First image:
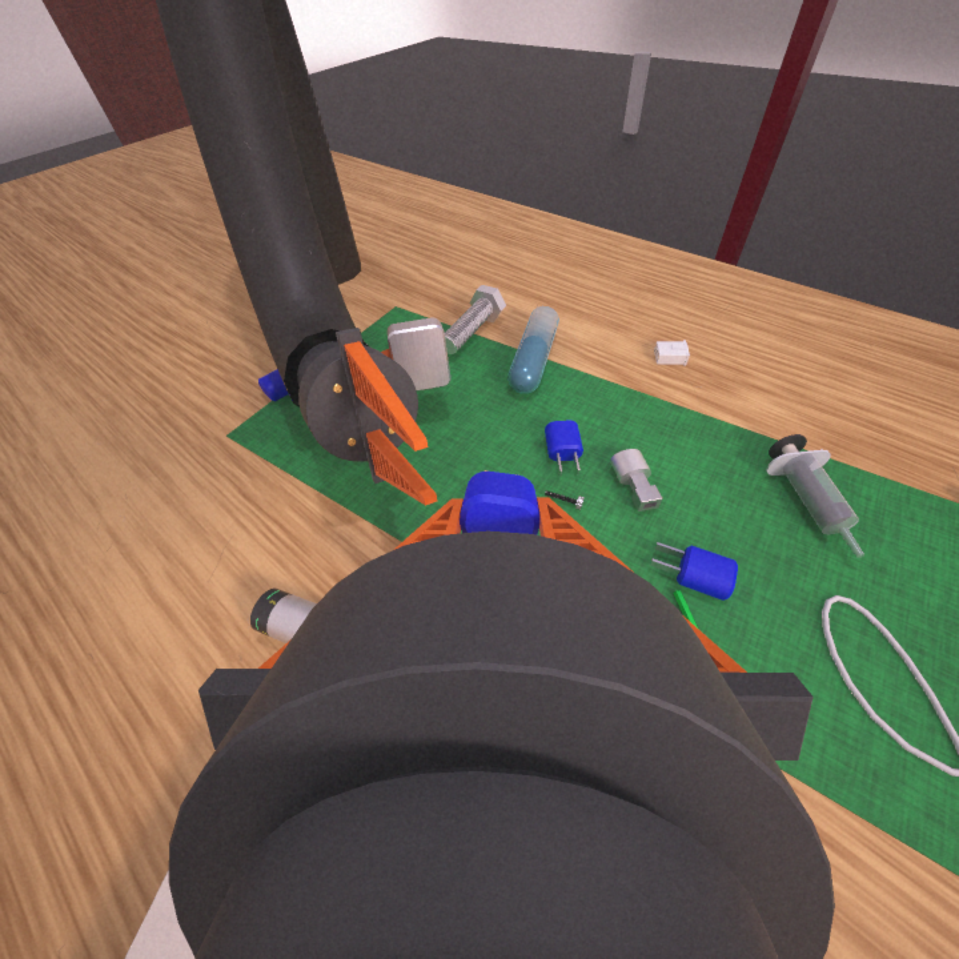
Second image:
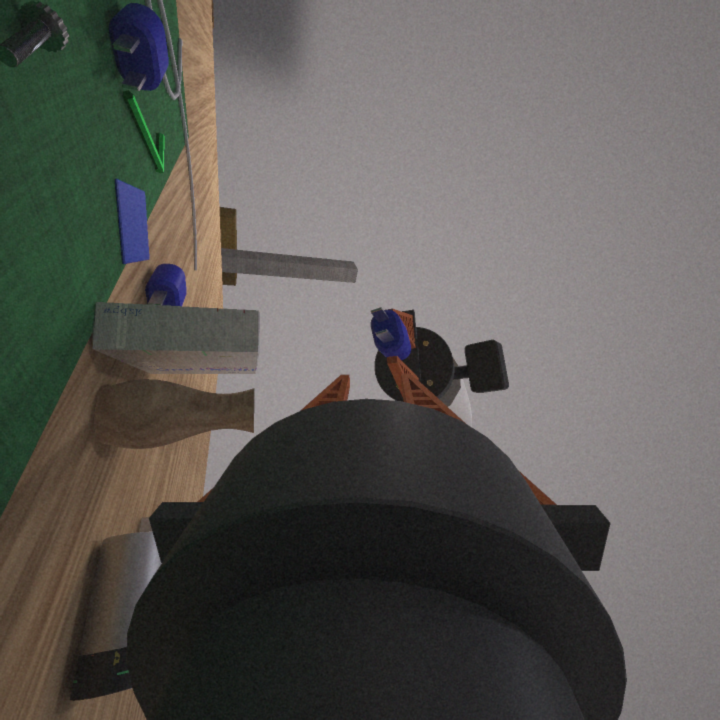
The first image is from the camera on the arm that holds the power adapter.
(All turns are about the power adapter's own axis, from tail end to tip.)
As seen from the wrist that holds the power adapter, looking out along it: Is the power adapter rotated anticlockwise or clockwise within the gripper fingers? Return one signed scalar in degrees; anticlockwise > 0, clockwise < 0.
-9.0
